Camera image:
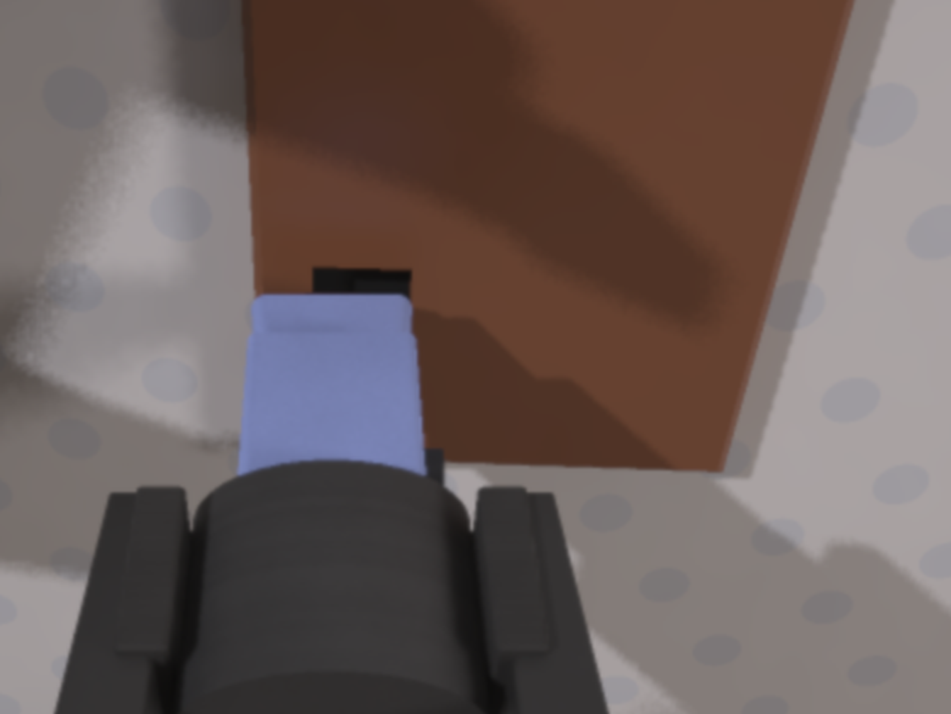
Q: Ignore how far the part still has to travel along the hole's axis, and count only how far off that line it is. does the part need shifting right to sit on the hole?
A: yes
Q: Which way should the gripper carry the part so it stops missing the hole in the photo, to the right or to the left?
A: It should carry it to the right.
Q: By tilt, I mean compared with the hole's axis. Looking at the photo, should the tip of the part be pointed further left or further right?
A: It should be pointed further right.
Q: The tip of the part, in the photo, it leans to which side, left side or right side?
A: left
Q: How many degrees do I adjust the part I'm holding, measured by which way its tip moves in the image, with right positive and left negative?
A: 3°
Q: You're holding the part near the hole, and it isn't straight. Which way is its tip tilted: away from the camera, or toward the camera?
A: toward
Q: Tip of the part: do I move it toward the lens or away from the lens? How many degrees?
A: Away from the lens, 4°
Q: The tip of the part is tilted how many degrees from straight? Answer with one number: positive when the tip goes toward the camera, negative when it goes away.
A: +4°
